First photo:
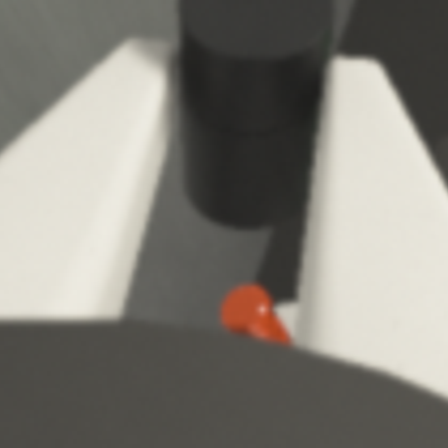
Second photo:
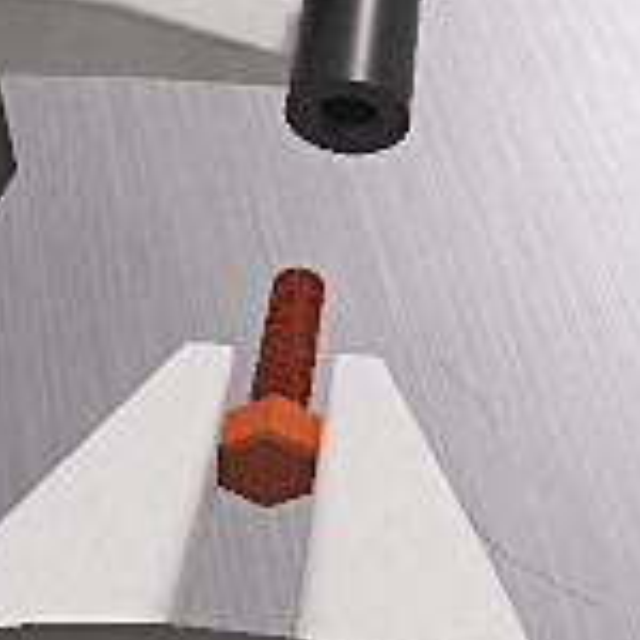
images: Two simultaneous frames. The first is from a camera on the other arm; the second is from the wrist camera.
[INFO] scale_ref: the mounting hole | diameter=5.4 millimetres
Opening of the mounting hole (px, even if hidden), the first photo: (251, 170)
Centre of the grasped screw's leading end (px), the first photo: (242, 306)
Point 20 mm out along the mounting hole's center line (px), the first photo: (247, 283)
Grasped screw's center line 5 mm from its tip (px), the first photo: (259, 331)
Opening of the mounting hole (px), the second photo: (347, 118)
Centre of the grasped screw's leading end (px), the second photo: (298, 286)
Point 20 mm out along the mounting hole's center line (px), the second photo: (326, 289)
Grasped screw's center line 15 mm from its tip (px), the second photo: (279, 400)
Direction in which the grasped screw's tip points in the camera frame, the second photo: [-0.05, -0.54, 0.84]
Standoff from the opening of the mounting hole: 19.9 mm
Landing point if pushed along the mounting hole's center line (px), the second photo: (322, 115)
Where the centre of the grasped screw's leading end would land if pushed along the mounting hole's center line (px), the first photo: (246, 193)

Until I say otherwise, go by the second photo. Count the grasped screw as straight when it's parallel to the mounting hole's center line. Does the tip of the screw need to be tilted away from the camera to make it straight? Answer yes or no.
no

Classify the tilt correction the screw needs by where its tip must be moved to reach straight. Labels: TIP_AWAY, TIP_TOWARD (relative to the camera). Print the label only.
TIP_TOWARD

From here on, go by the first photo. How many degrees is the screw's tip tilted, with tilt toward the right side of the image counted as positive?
-21°

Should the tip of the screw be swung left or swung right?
It should be swung right.

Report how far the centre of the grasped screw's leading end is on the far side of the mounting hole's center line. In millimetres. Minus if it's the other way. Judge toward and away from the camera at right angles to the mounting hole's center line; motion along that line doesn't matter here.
-2.5
